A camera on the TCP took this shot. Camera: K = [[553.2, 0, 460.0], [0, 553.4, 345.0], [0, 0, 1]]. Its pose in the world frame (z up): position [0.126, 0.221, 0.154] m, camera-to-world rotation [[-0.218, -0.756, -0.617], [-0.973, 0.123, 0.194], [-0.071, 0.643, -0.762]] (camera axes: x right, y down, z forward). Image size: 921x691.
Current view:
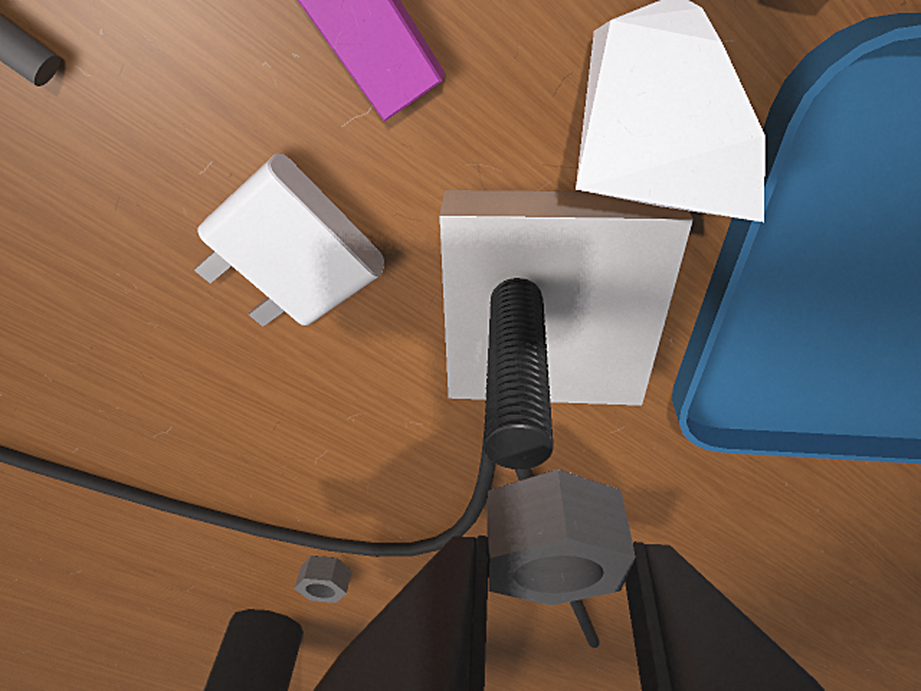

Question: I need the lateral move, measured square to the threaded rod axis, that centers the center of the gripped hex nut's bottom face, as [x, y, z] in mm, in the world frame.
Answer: [2.0, 6.1, 0.0]

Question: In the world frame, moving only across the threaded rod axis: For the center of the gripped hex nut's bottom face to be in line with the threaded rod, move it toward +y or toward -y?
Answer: +y

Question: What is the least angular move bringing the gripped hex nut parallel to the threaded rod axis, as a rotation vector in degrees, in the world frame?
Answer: [-3, 5, 0]

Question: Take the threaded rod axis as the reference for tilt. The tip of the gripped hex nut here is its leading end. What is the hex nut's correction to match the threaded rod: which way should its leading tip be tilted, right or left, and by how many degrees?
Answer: Right, 3 degrees

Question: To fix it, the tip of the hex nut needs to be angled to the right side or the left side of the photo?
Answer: It needs to be angled to the right side.

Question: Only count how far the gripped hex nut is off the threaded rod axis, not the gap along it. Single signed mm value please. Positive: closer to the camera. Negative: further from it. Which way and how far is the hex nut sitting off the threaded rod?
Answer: -1.3

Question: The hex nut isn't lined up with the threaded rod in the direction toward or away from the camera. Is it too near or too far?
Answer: Too far

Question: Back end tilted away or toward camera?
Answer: away

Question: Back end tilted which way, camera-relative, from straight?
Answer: Away from the camera.

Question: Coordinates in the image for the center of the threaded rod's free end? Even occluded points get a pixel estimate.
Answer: [518, 449]

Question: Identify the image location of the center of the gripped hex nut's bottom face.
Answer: [550, 508]

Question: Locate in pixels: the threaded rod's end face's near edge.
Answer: [517, 427]

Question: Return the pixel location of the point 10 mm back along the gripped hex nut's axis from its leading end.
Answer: [556, 556]

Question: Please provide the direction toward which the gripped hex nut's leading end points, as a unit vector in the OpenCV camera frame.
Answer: [0.01, -0.71, 0.71]

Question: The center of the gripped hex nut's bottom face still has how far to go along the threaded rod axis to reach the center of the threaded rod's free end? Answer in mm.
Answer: 14.3 mm

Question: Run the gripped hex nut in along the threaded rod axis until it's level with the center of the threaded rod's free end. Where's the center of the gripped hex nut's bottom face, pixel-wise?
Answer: [547, 452]
